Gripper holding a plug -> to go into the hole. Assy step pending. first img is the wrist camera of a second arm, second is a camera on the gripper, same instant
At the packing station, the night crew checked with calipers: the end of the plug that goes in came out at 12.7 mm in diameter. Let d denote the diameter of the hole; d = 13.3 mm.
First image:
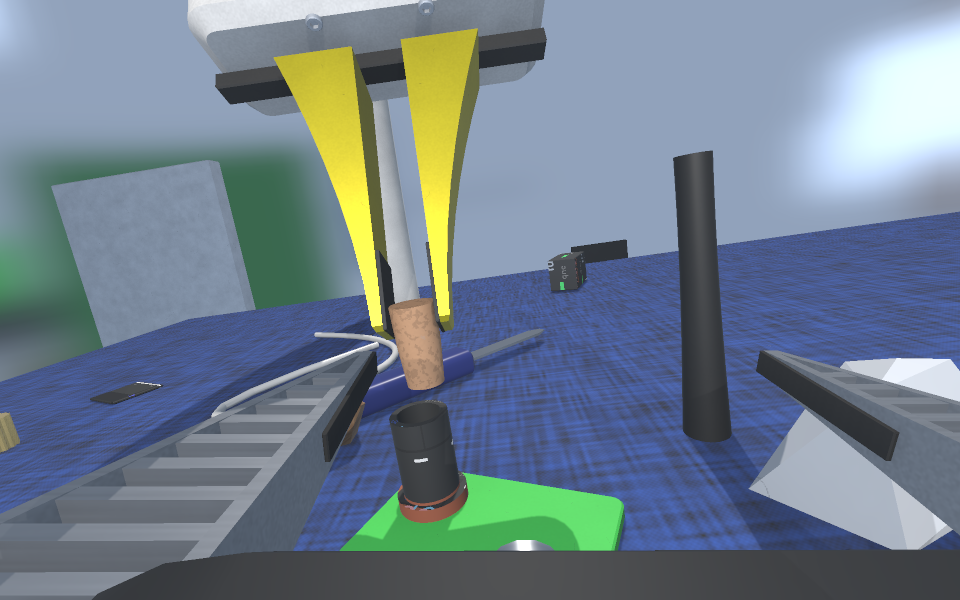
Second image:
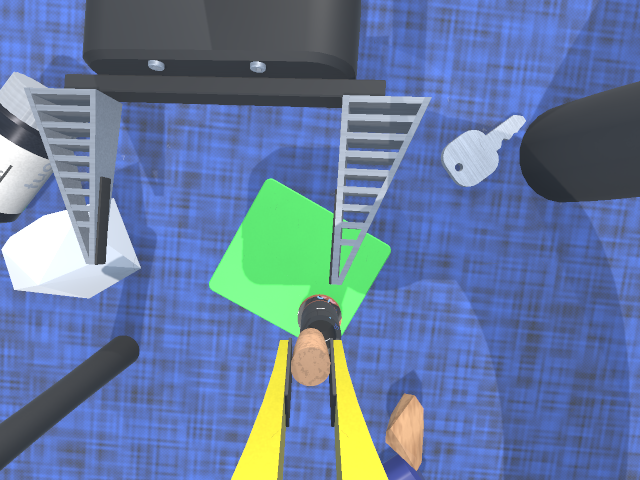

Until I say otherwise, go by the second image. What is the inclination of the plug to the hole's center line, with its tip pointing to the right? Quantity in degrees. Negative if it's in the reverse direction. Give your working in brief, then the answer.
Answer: Tip at (310, 341)
20 mm back along its center line: (310, 361)
If it were straight, that would be at (310, 361)
The difference has a component of 0.2 px to the right
At about 2.91 px/mm, that's 0.2 / 2.91 = 0.1 mm
Its rear end leans asin(0.1 / 20) = 0° that way
=> 0
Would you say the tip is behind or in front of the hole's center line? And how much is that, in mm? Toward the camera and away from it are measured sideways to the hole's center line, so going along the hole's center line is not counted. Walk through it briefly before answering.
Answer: The second image: tip at (310, 341), hole at (320, 335)
The first image: tip at (426, 382), hole at (418, 412)
Let g be the gap along the axis, d the offset away from the second image's camera, and s the offset to the right in the second image
s ≈ -4.0 mm
In the second image it looks 2.1 mm out along the axis: 0.33 g + 0.94 d + 0.03 s = 2.1
In the first image it looks 8.0 mm out along the axis: 0.92 g + 0.4 d + 0.06 s = 8.0
Solving: g = 9.4 mm, d = -0.9 mm
=> In front, 0.9 mm
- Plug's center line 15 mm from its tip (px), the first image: (417, 333)
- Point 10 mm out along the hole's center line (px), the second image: (321, 344)
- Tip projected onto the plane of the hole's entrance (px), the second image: (310, 333)
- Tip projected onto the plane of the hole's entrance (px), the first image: (431, 411)
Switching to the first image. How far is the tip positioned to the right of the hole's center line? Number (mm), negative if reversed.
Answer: 3.9
